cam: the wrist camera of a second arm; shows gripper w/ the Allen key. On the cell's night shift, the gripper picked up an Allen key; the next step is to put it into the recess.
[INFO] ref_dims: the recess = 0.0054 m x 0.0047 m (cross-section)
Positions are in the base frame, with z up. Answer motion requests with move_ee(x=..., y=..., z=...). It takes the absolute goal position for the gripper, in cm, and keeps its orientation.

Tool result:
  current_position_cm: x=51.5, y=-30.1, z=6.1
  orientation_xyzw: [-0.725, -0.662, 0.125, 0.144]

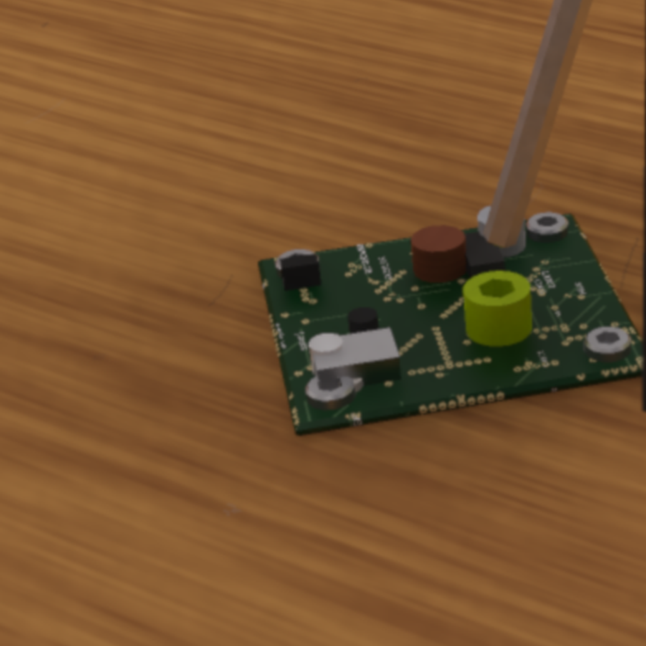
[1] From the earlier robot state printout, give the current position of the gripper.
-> x=51.5, y=-30.1, z=6.1
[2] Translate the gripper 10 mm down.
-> move_ee(x=51.5, y=-30.1, z=5.1)
